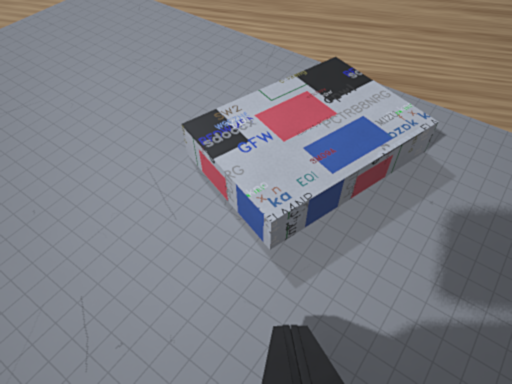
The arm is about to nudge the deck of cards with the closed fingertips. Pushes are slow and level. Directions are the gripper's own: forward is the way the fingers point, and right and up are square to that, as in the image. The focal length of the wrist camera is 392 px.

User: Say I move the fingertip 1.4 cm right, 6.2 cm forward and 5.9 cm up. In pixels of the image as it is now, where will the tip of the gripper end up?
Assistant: (307, 140)

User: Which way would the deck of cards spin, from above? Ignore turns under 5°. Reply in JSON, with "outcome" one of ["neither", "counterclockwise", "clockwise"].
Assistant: {"outcome": "clockwise"}
